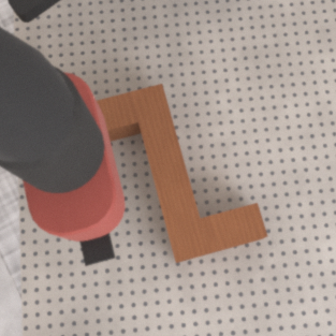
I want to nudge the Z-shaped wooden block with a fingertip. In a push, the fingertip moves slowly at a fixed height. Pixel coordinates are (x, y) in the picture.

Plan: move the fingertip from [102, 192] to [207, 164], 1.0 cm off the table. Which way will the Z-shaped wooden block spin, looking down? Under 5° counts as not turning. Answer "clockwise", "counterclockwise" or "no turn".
no turn
